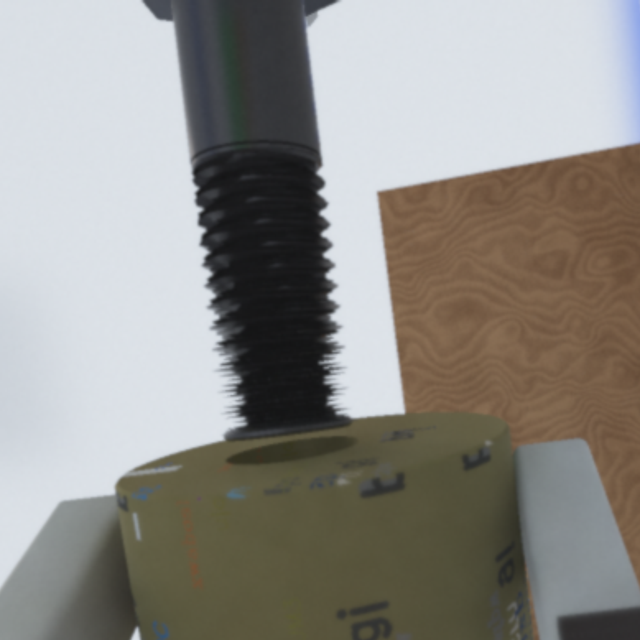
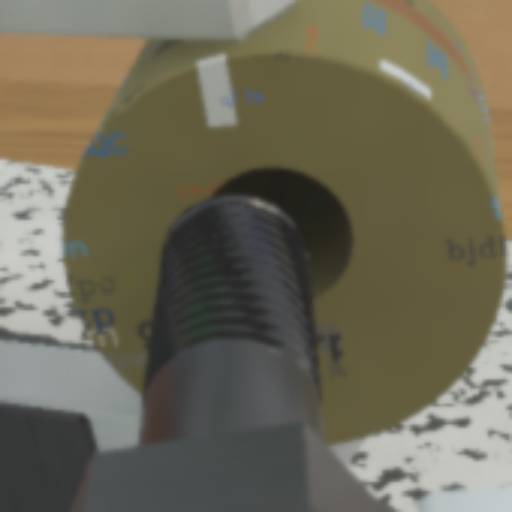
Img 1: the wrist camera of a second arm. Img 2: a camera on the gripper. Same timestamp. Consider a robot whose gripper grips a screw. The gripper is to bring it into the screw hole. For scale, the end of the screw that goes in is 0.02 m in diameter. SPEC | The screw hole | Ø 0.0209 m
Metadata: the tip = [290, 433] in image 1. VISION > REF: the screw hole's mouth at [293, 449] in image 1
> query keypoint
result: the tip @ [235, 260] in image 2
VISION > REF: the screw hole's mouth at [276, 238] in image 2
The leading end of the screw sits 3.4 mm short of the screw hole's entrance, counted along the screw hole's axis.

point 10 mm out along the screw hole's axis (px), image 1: [284, 387]
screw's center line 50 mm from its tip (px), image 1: [250, 106]
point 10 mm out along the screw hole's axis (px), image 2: [270, 270]
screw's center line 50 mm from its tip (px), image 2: [232, 463]
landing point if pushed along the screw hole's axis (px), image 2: [238, 249]
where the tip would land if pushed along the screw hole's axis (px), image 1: [293, 455]
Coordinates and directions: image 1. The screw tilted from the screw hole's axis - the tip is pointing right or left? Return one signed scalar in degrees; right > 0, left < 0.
-1
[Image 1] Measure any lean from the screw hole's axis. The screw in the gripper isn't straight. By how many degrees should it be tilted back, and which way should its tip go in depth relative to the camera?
6°, tip away from the camera
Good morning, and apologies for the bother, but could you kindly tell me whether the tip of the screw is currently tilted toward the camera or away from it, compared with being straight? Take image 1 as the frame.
Toward
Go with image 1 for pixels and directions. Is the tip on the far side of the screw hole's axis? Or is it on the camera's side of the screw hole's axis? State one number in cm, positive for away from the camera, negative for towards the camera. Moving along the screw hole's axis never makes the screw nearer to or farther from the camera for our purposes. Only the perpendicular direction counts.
-0.5
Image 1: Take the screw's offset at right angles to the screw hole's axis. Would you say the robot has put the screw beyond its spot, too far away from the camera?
No
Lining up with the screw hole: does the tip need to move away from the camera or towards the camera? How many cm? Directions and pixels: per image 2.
towards, 0.3 cm
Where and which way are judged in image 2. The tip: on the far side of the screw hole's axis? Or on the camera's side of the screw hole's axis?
far side
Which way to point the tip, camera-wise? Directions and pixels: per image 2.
Toward the camera.
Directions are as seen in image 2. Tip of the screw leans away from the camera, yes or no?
Yes
